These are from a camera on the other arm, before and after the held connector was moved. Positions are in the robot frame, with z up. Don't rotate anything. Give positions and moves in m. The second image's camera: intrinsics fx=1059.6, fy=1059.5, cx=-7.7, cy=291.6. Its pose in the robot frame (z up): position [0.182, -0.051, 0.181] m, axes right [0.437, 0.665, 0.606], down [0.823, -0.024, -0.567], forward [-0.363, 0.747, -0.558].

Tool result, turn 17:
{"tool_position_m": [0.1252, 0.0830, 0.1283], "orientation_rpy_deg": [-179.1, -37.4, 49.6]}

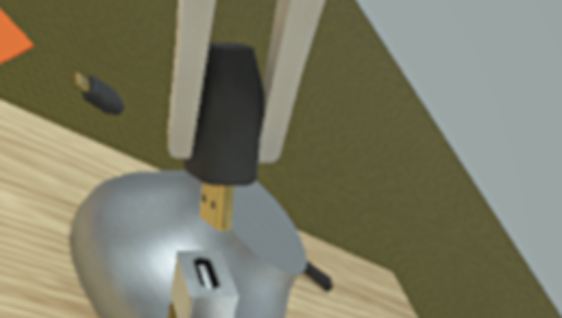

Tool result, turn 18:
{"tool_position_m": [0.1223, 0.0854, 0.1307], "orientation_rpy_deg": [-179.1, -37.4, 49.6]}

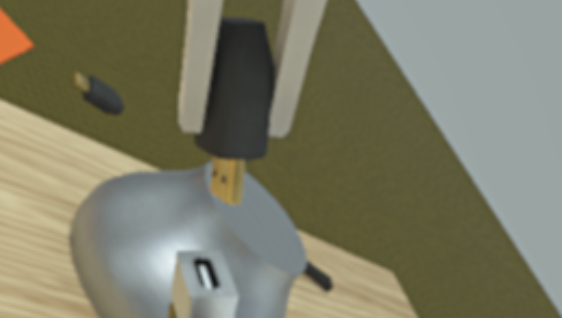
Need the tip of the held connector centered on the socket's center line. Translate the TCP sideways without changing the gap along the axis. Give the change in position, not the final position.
[0.0019, -0.0038, -0.0007]

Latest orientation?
[-179.1, -37.4, 49.6]

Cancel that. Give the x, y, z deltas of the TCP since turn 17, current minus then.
[-0.0029, 0.0024, 0.0024]

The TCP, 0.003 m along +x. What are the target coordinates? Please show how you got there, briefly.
Now at [0.1223, 0.0854, 0.1307]
Move by [0.0030, 0.0000, 0.0000]
x: 0.1223 + 0.0030 = 0.1253
y: 0.0854 + 0.0000 = 0.0854
z: 0.1307 + 0.0000 = 0.1307
=> [0.1253, 0.0854, 0.1307]
